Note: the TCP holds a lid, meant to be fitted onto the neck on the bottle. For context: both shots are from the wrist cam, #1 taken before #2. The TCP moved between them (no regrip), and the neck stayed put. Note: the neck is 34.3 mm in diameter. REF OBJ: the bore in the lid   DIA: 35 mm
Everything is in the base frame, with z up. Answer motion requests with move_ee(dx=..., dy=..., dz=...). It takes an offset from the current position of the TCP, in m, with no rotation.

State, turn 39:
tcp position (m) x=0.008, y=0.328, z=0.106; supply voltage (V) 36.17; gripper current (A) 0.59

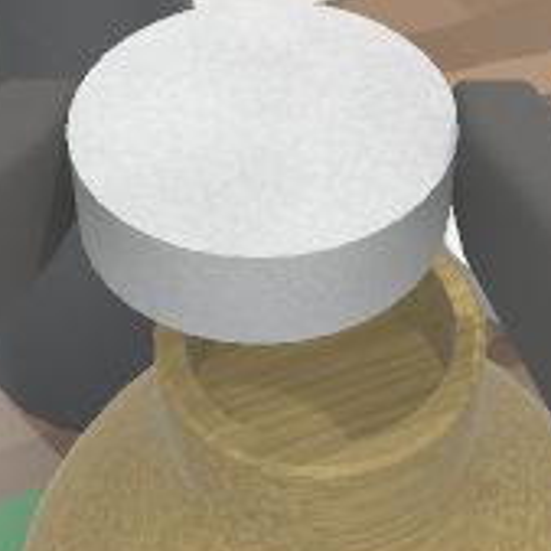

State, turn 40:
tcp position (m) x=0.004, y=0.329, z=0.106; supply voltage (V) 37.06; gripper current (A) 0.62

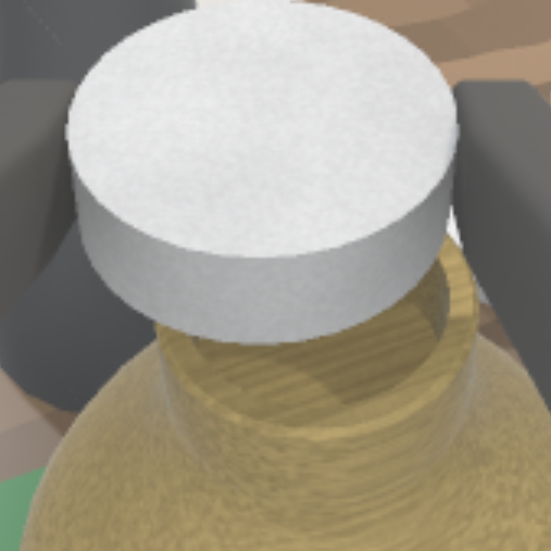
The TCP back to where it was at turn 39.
move_ee(dx=0.004, dy=-0.001, dz=0.000)
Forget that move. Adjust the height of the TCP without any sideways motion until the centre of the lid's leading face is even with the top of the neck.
move_ee(dx=0.000, dy=0.000, dz=-0.010)
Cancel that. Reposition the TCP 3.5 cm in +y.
move_ee(dx=0.000, dy=0.035, dz=0.000)
